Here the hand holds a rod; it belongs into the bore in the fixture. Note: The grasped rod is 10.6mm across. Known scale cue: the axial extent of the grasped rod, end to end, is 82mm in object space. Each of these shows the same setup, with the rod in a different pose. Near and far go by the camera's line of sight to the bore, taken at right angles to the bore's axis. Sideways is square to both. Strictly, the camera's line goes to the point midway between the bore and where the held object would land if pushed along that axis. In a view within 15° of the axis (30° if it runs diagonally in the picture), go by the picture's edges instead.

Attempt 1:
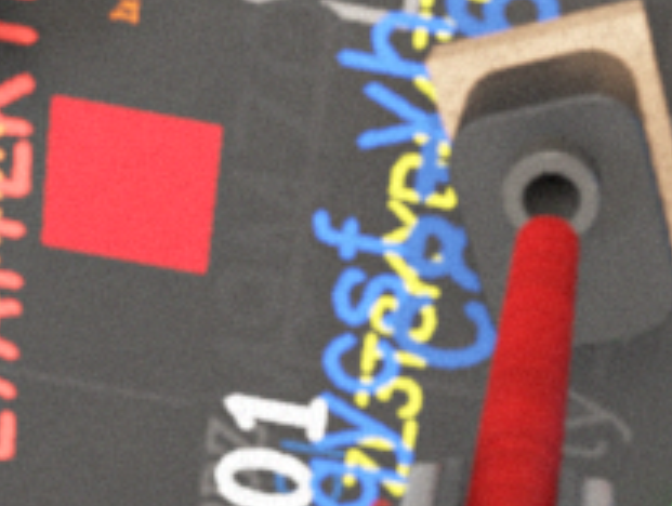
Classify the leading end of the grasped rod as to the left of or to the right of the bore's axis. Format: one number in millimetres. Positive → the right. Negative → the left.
-0.1
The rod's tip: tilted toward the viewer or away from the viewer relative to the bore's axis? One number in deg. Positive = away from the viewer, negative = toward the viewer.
-4
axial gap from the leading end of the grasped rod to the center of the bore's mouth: 18.0 mm

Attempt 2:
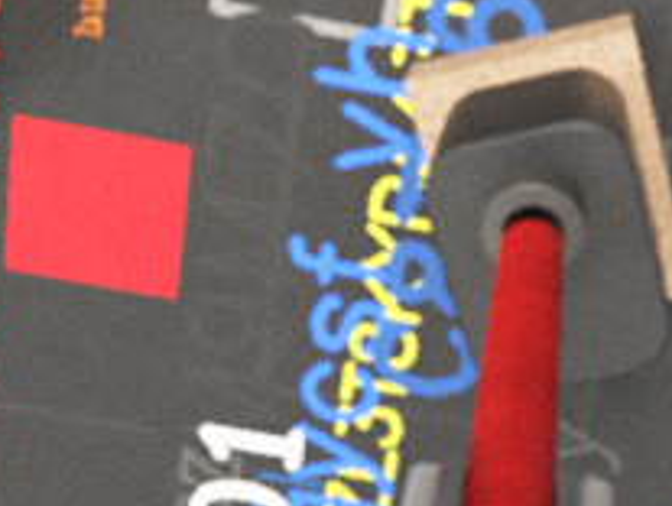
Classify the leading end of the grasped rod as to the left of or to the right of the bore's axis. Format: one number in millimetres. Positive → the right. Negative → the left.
0.1
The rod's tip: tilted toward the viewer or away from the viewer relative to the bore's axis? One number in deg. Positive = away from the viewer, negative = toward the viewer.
-2
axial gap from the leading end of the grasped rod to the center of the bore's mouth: 5.2 mm

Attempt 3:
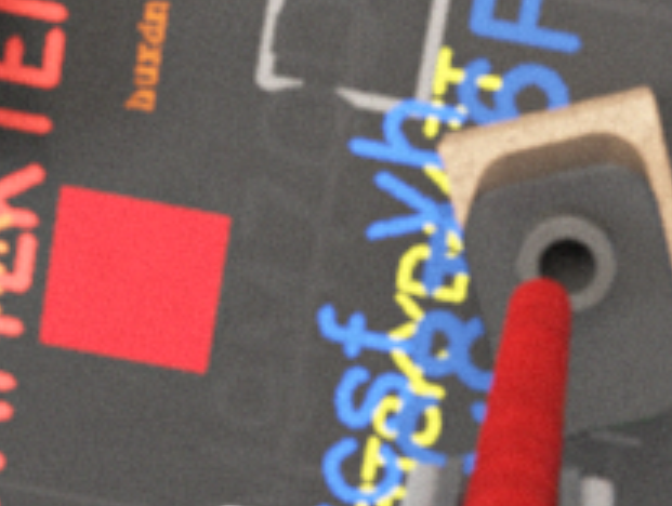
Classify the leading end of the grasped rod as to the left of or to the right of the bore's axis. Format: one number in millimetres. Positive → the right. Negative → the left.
-4.4
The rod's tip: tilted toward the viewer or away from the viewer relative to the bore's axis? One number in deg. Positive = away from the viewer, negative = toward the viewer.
-1
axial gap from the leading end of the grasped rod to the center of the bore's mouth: 15.1 mm

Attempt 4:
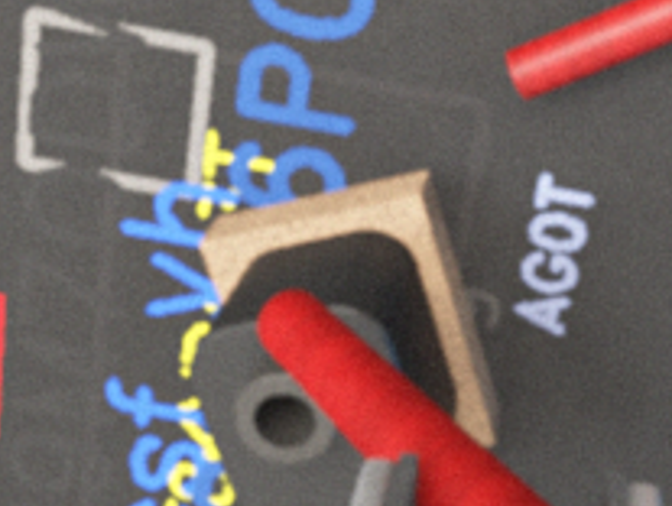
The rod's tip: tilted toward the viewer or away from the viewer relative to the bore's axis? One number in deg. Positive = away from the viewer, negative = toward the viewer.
22
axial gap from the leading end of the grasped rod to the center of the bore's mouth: 8.7 mm

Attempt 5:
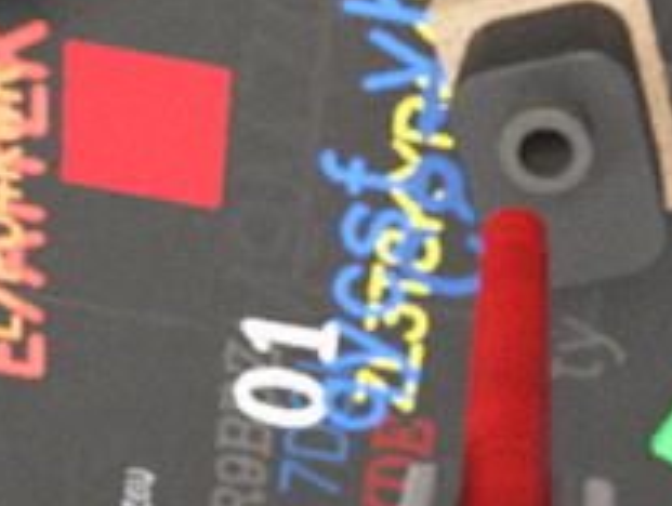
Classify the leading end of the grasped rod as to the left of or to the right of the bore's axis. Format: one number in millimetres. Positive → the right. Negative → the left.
-3.7
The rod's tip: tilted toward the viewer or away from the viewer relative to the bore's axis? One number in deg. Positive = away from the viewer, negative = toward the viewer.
1
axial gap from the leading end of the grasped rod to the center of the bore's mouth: 29.1 mm

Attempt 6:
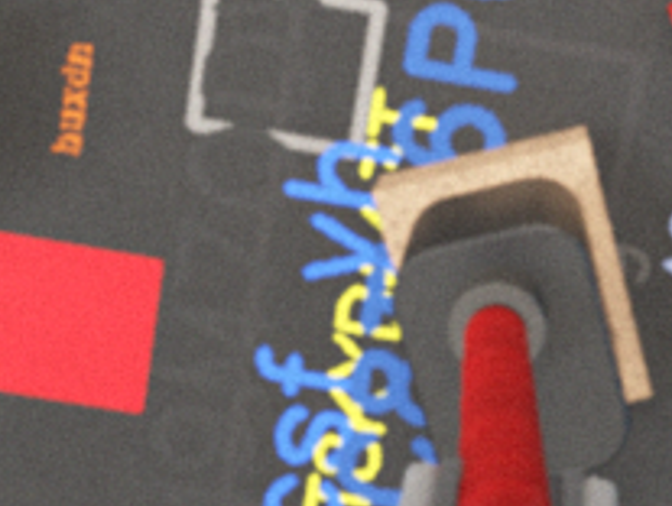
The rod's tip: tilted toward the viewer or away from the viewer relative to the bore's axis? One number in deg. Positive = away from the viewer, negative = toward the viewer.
7
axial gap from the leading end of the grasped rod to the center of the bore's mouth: 12.2 mm

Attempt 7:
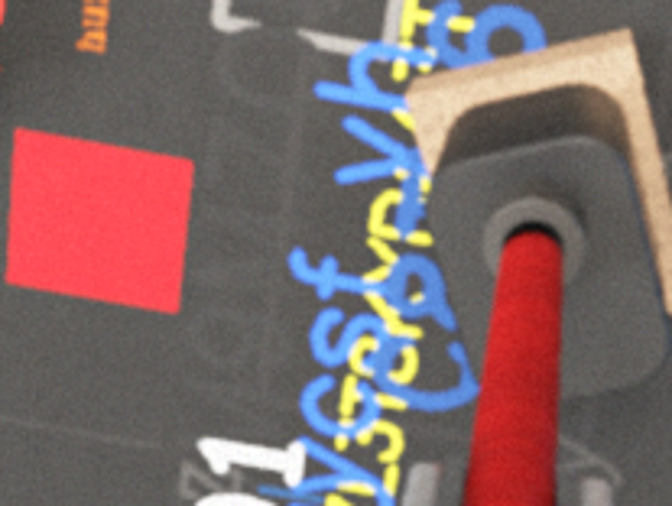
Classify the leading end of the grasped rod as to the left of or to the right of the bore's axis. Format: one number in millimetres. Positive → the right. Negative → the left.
0.0
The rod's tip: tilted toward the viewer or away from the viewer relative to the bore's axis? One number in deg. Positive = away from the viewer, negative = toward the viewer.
0
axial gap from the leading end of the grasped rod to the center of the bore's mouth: 5.3 mm

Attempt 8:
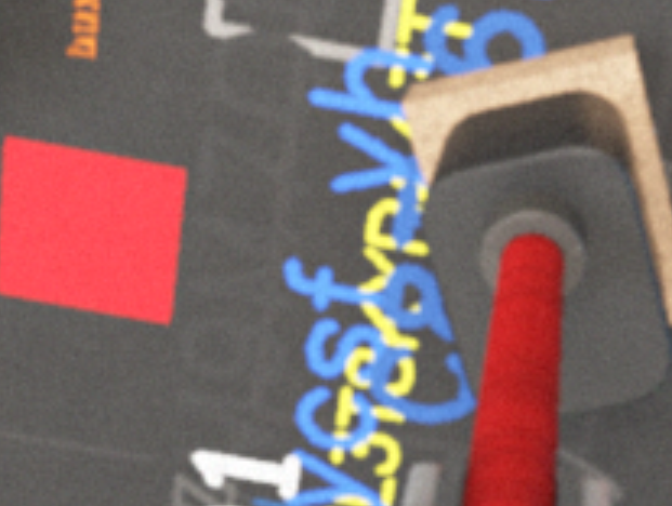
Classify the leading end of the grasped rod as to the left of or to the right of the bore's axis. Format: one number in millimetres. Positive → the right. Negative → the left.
0.0
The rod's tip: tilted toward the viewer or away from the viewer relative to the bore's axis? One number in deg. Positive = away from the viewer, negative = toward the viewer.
0
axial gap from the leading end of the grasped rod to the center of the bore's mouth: 0.4 mm
